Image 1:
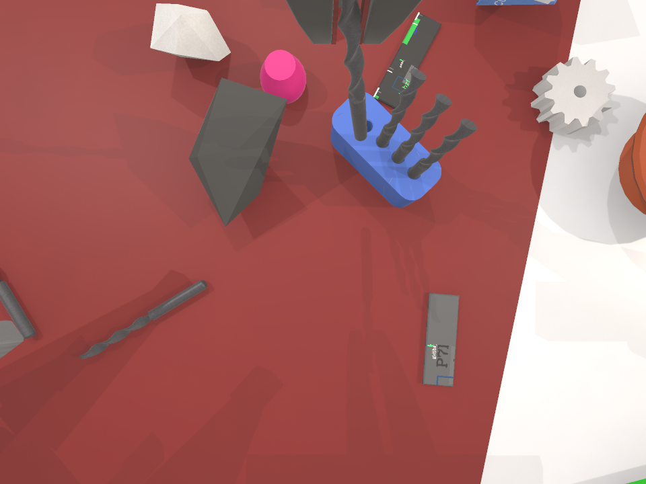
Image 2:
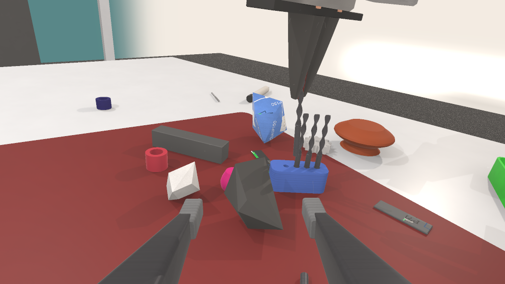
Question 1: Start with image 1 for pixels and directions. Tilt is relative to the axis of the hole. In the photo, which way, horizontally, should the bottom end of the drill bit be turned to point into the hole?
Left

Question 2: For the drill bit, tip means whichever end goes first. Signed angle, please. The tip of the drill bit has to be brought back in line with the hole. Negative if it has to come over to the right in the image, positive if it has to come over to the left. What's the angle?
9°

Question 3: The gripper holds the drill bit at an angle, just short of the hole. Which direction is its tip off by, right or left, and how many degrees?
Right, 9 degrees

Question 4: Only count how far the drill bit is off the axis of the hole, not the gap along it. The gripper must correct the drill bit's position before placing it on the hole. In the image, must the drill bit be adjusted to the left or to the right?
To the right

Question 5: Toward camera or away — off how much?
13 mm toward the camera.
